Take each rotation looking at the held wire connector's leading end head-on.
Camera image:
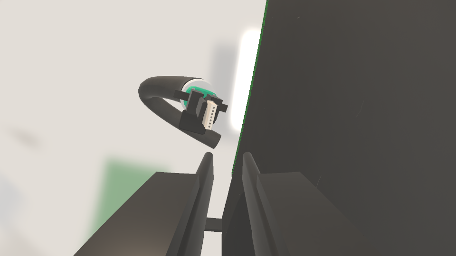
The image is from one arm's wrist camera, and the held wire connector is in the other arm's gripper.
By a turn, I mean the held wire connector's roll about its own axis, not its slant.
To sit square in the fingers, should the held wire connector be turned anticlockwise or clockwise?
Clockwise
